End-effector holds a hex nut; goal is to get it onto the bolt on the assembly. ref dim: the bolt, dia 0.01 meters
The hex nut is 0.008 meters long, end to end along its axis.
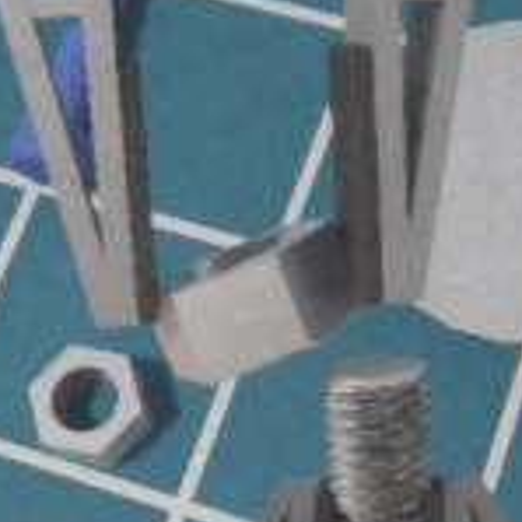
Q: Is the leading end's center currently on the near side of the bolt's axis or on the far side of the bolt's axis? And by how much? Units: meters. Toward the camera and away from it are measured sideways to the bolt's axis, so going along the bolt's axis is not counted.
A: Near side, 0.0018 m
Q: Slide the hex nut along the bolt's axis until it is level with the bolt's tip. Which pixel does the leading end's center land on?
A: (274, 377)
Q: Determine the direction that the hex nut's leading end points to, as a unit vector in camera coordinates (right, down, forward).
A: [0.38, 0.90, 0.21]
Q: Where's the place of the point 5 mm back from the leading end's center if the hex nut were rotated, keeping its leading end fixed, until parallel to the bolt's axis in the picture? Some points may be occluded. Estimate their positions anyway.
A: (268, 288)
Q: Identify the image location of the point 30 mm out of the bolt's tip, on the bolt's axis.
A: (359, 30)
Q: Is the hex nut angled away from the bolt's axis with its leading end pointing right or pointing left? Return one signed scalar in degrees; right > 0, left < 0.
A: 19
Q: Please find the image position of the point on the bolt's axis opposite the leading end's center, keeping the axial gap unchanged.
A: (373, 333)
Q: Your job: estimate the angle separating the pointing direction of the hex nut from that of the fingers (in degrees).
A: 19°
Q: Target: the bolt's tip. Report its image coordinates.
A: (375, 366)
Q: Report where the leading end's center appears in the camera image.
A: (271, 343)
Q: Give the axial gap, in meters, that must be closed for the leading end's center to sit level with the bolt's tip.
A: 0.0031 m
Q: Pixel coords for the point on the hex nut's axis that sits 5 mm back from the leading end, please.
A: (250, 293)
